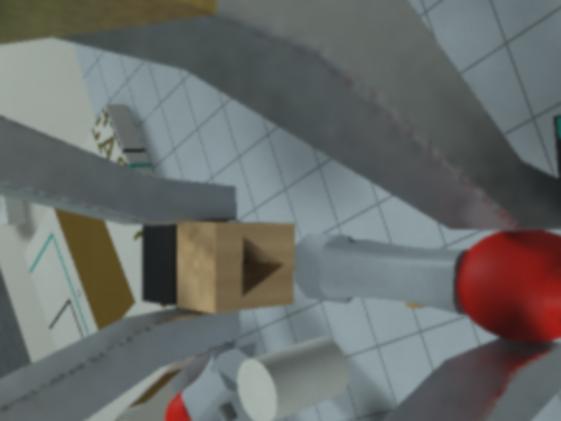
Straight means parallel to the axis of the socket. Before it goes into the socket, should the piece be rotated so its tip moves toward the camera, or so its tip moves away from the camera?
It should be rotated so its tip moves away from the camera.
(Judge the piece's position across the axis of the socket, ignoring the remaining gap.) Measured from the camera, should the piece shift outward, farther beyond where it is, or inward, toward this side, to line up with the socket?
Outward
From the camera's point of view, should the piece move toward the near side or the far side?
Toward the far side.
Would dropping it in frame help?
Yes
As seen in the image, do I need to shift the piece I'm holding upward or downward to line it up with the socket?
downward
